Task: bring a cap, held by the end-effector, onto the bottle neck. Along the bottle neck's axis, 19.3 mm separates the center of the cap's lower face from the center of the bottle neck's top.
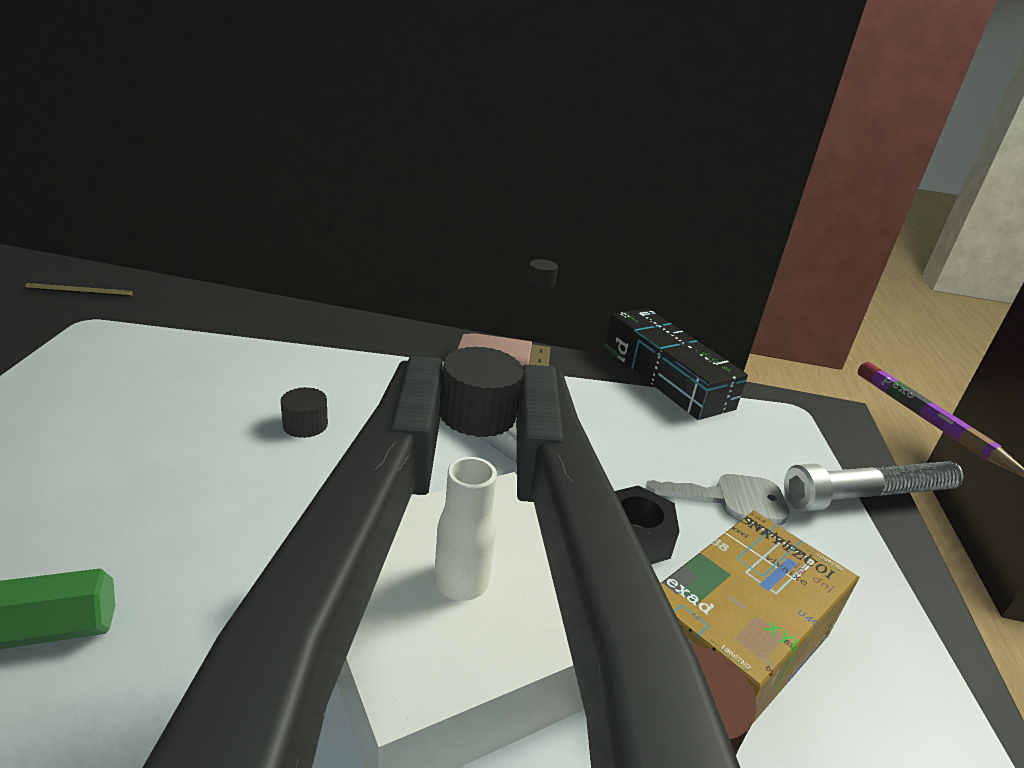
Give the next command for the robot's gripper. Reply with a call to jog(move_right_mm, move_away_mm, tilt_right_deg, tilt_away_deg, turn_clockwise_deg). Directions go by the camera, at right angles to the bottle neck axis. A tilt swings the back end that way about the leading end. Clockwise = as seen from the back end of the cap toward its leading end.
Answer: jog(0.1, 2.2, -2, 0, 0)
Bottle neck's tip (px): (472,471)
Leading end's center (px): (477,413)
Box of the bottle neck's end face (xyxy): [447, 456, 496, 487]
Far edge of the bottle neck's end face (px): (473,456)
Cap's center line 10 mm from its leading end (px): (482,378)
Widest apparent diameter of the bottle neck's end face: 49 px
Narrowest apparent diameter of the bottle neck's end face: 31 px
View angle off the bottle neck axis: 51 deg
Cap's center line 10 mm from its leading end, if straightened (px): (481,377)
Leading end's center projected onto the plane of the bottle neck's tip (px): (471,477)
